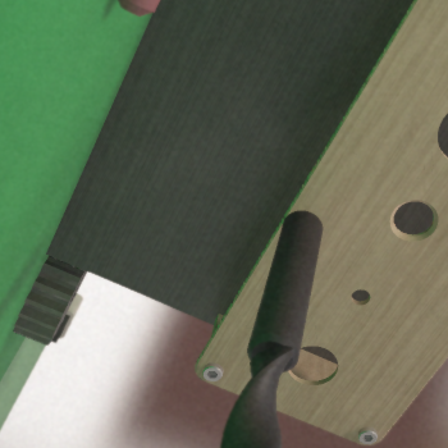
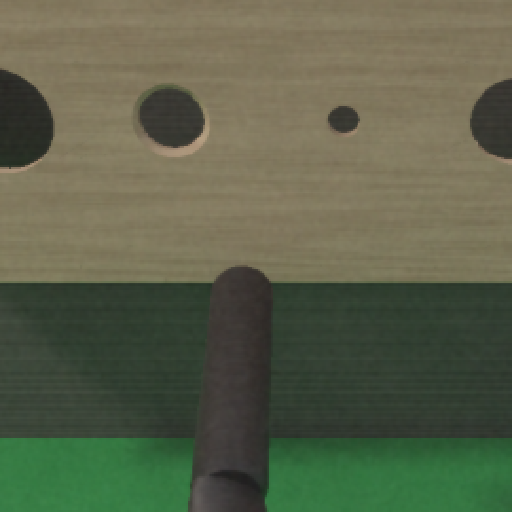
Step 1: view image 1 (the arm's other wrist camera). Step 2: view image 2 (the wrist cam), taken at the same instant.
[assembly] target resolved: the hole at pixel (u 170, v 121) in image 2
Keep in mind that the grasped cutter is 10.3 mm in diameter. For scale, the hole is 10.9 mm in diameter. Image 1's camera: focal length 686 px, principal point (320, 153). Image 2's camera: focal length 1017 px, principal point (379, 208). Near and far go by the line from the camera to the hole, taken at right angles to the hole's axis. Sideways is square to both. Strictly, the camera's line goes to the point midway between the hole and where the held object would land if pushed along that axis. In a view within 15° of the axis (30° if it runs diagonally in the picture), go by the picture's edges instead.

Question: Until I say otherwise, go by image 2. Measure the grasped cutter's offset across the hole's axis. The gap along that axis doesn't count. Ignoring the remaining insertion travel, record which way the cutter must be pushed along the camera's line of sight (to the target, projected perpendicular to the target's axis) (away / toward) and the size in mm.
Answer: Toward, 21.3 mm
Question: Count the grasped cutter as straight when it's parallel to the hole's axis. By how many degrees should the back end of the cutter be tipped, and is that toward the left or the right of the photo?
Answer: 5.7°, toward the left.
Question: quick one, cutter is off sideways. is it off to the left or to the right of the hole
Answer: to the right
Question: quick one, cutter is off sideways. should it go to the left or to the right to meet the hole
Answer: to the left
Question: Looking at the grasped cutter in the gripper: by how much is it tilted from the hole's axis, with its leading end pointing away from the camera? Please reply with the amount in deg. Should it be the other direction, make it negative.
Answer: -2.3
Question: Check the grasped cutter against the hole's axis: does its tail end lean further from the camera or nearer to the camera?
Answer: Further
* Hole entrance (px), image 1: (414, 220)
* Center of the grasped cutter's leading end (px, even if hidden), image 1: (303, 225)
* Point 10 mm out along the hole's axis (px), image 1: (418, 241)
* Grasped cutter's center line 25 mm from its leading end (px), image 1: (288, 286)
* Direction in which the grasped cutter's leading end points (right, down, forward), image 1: [0.11, -0.45, 0.89]
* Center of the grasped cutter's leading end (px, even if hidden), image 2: (242, 288)
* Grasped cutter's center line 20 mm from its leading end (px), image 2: (237, 362)
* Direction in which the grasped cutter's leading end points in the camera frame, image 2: [-0.08, -0.50, 0.86]
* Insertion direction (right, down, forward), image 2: [0.00, -0.43, 0.90]
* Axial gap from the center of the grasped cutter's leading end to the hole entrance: 7.8 mm
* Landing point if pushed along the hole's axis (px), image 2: (248, 266)
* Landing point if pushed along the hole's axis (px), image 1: (304, 210)
